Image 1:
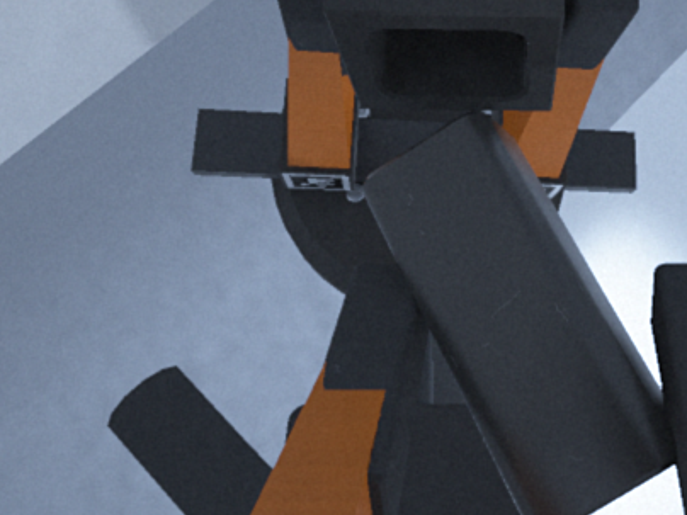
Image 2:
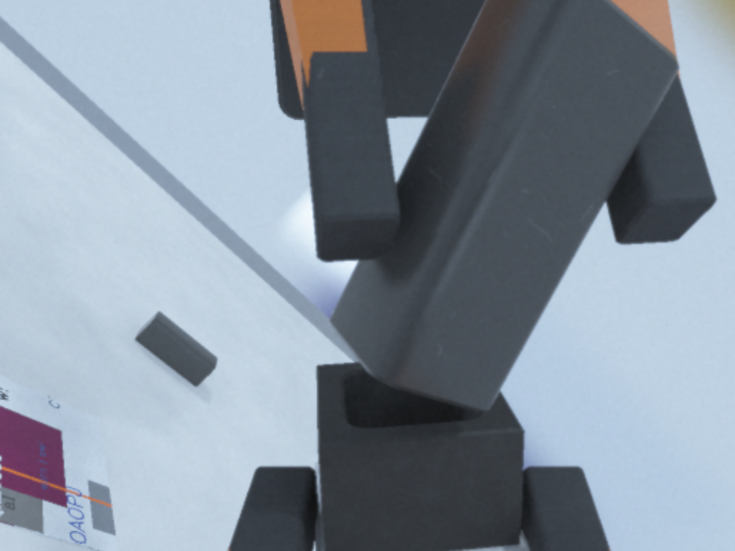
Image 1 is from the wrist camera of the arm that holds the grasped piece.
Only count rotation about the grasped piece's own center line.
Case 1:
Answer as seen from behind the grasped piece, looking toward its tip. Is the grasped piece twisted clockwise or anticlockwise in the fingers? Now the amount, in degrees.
Anticlockwise, 17°

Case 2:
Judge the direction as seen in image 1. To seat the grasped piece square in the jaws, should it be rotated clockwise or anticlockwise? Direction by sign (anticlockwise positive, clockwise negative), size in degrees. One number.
-17
